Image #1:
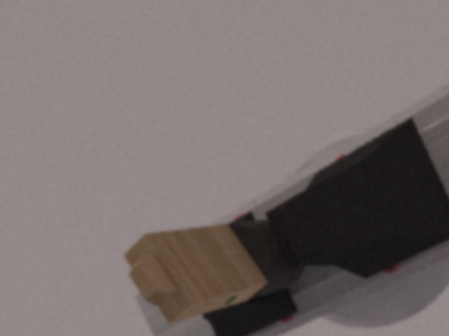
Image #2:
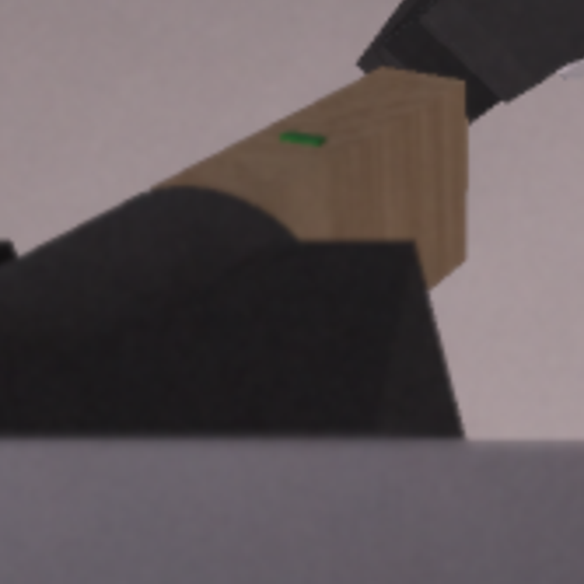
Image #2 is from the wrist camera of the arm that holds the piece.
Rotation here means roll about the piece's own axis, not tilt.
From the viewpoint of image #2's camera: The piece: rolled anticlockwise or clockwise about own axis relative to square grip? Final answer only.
clockwise
